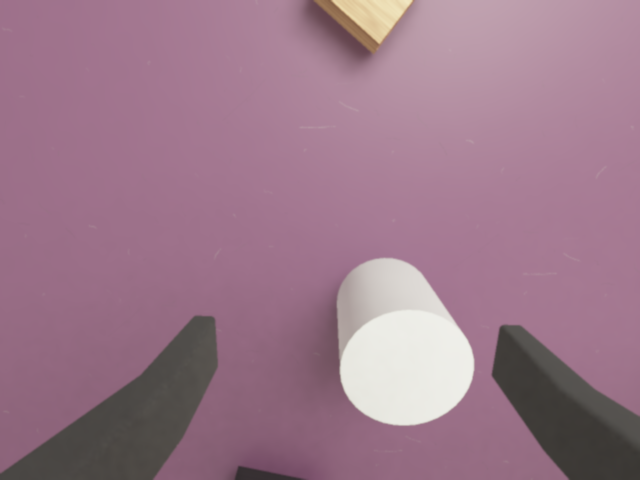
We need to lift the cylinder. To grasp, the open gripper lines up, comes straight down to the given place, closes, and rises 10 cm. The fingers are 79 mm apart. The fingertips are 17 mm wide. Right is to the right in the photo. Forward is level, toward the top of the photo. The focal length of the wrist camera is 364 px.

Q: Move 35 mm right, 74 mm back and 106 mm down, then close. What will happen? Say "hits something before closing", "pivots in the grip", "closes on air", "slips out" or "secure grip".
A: secure grip

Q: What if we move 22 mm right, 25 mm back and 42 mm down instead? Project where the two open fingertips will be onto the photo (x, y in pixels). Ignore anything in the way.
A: (302, 344) and (495, 350)

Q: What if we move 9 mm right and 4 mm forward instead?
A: (246, 329) and (529, 338)
